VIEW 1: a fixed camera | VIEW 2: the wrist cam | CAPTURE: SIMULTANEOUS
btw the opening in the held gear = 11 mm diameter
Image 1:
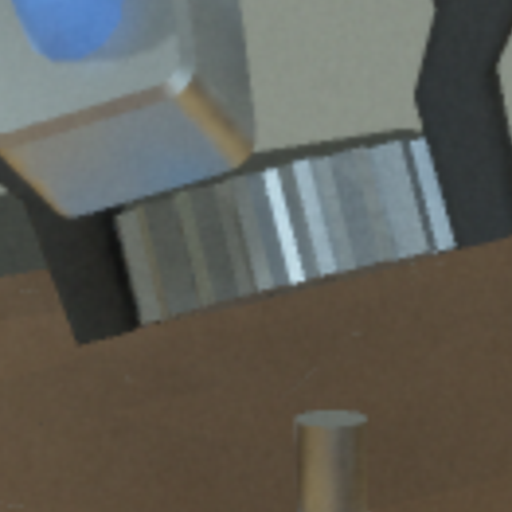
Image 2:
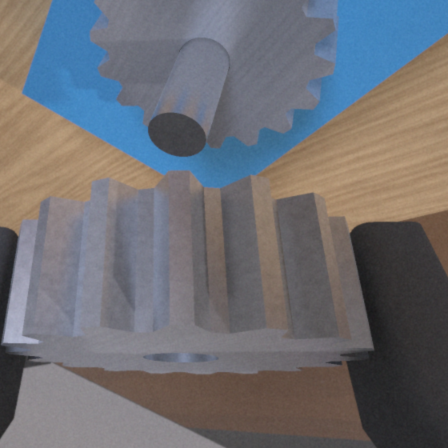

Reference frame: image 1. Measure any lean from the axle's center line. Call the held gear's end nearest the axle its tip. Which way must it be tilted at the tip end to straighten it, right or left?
left
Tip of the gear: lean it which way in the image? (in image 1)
Left
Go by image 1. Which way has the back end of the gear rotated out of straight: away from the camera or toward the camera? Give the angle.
Away from the camera, 13°
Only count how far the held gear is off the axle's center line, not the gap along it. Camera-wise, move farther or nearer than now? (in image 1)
Nearer
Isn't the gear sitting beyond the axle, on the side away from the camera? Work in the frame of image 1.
Yes
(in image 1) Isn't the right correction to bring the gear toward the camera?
Yes
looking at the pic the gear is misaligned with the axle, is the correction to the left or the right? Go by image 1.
to the right
